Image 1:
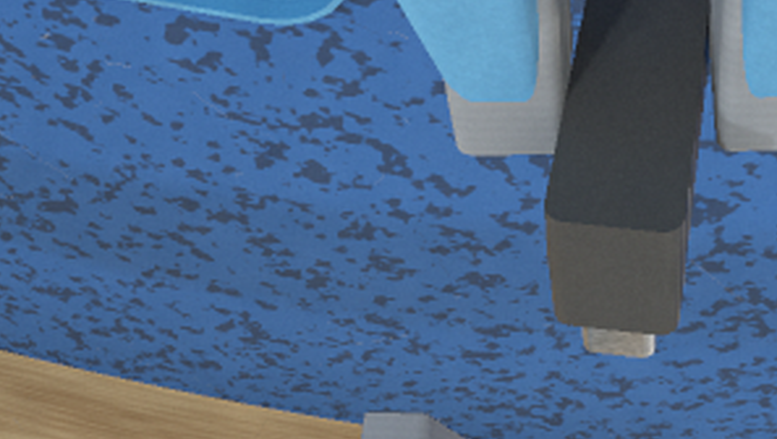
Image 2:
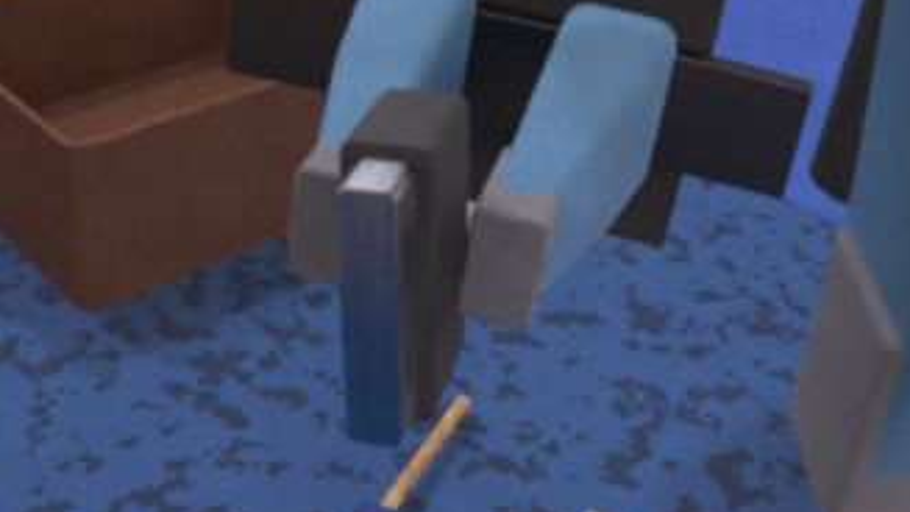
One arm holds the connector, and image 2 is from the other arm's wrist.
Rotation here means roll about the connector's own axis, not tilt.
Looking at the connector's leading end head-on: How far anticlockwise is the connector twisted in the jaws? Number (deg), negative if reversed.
+7.6
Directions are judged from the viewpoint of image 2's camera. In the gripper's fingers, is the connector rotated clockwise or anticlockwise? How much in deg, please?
7.6° anticlockwise
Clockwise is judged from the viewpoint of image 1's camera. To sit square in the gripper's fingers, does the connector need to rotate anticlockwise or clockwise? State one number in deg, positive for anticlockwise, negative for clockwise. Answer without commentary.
+7.6
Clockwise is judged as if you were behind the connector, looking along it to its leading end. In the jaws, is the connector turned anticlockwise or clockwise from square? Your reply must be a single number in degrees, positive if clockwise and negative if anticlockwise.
+7.6
